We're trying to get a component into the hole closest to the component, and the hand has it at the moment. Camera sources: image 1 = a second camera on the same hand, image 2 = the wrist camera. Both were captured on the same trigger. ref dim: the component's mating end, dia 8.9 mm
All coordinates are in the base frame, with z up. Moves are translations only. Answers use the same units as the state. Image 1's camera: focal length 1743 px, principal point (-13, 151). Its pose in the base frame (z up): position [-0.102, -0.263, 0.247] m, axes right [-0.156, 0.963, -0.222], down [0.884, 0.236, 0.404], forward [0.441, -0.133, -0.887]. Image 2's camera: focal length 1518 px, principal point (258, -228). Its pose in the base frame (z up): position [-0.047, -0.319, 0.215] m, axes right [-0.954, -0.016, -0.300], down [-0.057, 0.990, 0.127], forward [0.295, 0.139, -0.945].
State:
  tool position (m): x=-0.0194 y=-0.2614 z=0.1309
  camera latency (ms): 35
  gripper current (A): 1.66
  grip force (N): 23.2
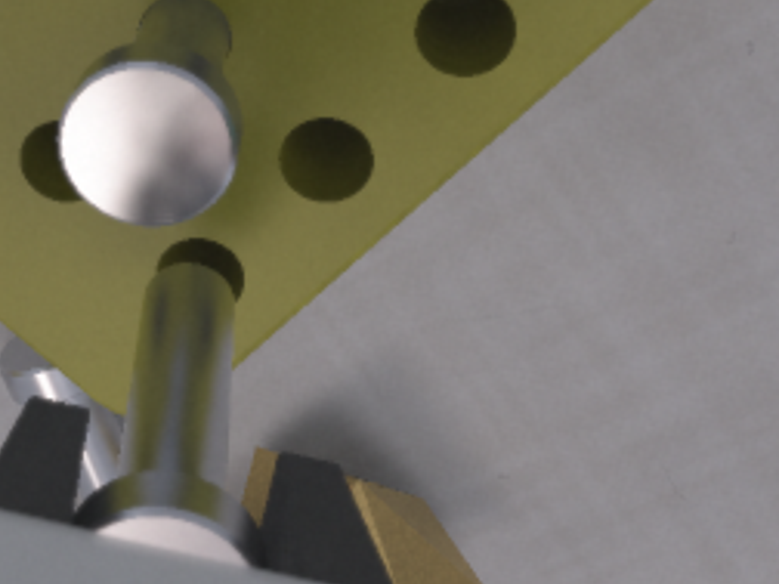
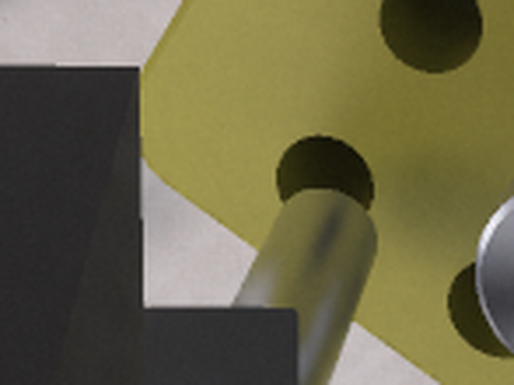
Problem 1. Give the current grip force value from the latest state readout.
23.2 N

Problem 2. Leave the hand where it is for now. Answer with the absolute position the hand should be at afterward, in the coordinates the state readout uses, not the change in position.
x=-0.0194 y=-0.2614 z=0.1309
